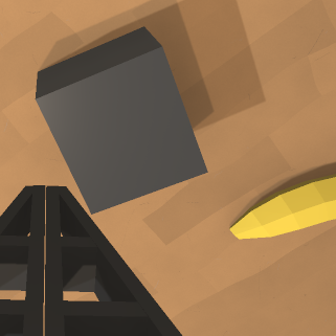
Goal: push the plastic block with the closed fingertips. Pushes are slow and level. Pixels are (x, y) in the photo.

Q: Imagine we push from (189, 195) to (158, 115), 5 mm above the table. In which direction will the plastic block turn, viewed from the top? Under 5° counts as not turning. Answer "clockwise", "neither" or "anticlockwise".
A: anticlockwise
